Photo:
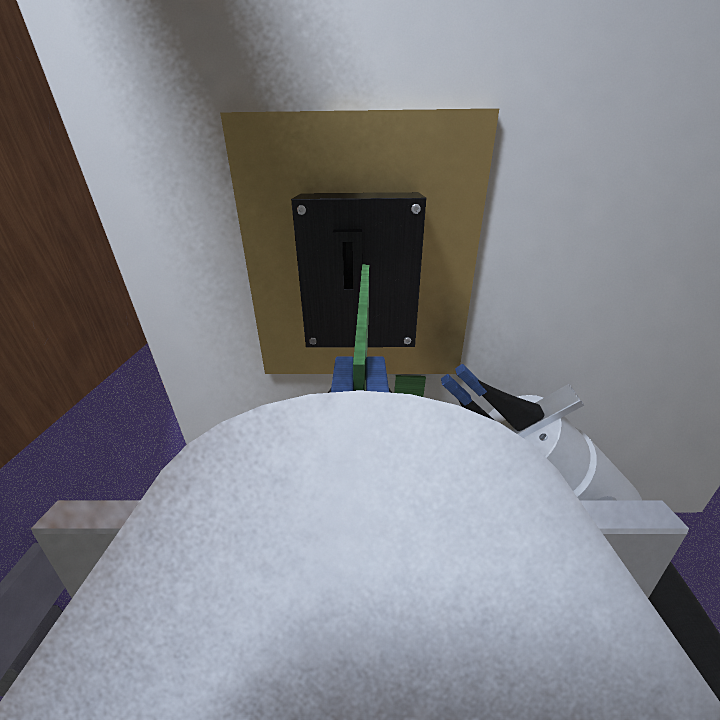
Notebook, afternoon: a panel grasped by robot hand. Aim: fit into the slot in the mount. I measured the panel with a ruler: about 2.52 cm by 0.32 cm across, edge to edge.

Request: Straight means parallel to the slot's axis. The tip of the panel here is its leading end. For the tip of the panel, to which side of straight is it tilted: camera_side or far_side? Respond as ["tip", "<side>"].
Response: ["tip", "camera_side"]
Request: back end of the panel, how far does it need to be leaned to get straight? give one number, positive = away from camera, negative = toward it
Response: -5°
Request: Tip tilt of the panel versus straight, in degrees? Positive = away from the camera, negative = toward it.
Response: -5°
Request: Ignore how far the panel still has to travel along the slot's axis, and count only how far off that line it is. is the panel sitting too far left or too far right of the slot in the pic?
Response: too far right
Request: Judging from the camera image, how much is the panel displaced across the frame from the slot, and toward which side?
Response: 10.1 mm toward the right
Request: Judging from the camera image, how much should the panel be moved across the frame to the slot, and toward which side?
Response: 10.1 mm toward the left
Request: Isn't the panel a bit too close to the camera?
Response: Yes
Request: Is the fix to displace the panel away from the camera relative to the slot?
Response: Yes
